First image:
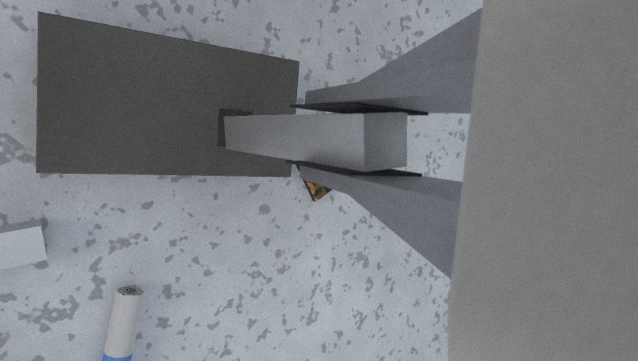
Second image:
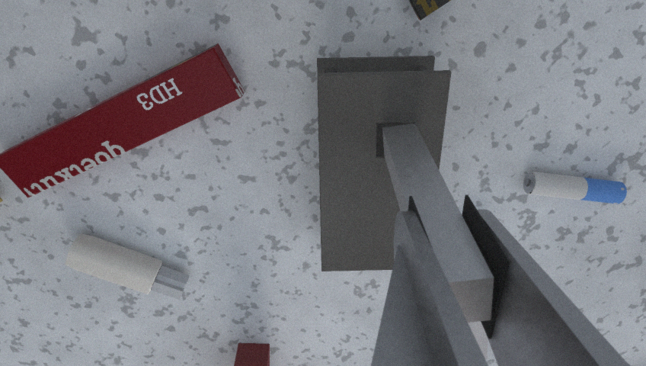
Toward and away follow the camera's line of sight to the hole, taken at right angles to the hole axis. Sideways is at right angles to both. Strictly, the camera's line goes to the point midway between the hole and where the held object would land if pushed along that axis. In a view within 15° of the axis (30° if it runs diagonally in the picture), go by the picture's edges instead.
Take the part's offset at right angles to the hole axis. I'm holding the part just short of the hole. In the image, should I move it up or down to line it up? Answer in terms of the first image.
up
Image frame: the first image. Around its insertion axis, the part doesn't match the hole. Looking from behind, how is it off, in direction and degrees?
Counter-clockwise by 7°
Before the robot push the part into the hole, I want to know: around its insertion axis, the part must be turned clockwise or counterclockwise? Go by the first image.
Clockwise
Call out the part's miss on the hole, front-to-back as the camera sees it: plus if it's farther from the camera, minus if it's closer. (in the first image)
+0.8 mm
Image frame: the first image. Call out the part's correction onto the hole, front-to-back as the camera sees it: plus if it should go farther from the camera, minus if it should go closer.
-0.8 mm
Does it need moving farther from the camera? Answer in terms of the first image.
No.
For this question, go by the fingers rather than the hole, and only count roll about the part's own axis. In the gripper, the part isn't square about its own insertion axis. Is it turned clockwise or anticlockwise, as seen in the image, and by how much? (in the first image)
anticlockwise, 7°
